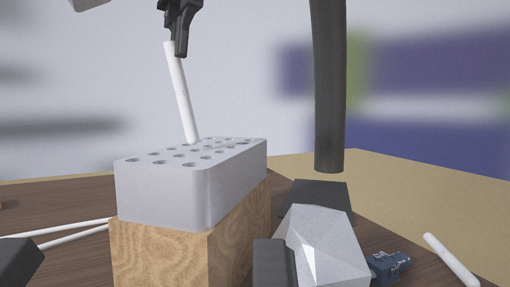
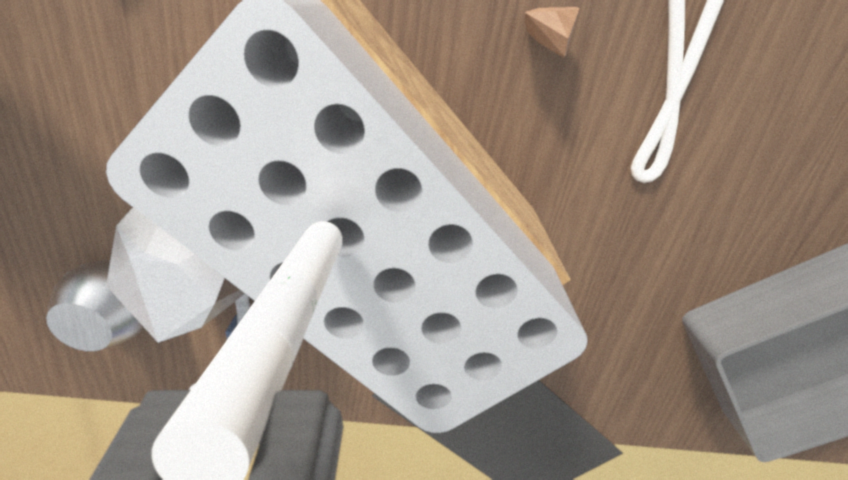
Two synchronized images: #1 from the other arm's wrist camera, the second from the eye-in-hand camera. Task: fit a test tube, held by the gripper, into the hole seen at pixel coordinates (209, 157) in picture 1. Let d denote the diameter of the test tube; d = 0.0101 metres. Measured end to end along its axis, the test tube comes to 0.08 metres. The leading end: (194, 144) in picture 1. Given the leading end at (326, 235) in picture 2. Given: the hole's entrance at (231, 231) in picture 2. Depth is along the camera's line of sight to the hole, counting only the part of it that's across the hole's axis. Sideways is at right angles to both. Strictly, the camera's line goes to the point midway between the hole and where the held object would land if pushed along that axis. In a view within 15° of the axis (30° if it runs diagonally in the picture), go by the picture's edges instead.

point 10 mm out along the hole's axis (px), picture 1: (208, 143)
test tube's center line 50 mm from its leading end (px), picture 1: (179, 82)
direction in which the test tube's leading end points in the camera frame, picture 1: [0.18, 0.96, 0.21]
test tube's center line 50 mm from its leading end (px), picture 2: (276, 323)
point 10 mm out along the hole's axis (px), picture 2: (217, 248)
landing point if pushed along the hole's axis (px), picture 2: (329, 226)
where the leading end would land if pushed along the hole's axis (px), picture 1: (194, 151)
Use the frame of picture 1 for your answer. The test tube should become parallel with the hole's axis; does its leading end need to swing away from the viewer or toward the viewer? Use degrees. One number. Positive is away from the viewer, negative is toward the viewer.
-1.3
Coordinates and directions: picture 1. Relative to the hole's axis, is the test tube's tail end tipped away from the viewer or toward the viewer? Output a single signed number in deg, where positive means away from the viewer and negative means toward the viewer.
-1.3
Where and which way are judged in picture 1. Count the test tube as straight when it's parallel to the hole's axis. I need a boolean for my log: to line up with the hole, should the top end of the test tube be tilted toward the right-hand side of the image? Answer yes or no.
yes
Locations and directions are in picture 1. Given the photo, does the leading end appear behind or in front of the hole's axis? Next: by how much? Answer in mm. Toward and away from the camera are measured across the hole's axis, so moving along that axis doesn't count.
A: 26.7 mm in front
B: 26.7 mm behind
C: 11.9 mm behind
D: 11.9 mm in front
B
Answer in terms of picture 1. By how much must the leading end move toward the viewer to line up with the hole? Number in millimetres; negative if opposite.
26.7
